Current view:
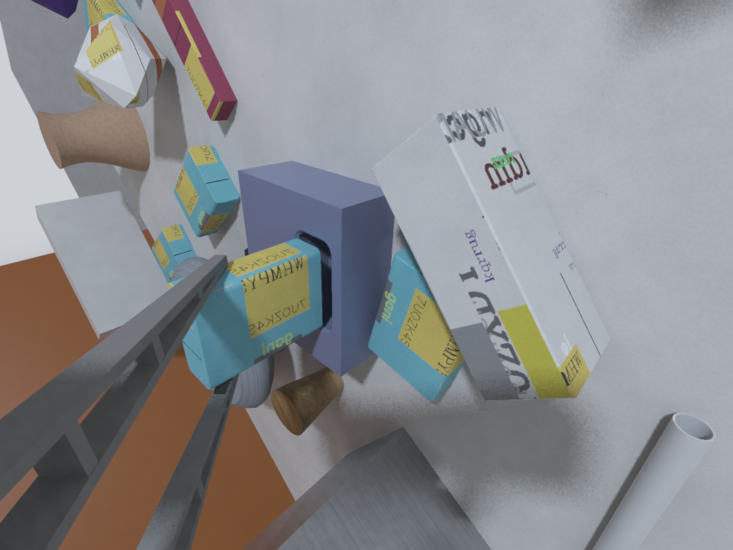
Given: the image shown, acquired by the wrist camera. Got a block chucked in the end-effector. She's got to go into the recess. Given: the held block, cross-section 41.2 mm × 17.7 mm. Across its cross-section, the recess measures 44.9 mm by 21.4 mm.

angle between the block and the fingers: 43°
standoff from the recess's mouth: 0.2 mm
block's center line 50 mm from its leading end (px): [204, 332]
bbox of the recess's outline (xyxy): [295, 230, 330, 334]

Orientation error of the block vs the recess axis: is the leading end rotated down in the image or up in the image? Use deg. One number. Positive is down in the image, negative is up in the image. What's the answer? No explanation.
0
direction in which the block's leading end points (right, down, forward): [0.68, -0.34, 0.65]

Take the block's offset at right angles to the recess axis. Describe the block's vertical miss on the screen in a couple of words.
Too far up

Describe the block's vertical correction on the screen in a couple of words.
Move it down

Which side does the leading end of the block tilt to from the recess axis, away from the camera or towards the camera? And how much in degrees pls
0°
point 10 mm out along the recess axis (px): [295, 292]

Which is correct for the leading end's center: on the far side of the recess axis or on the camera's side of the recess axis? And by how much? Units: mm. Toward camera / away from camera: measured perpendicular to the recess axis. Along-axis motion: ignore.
far side, 3.0 mm

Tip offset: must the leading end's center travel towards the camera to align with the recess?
yes
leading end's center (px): [309, 283]
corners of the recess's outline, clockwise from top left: [295, 230], [329, 245], [330, 334], [300, 314]
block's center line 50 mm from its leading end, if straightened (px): [203, 332]
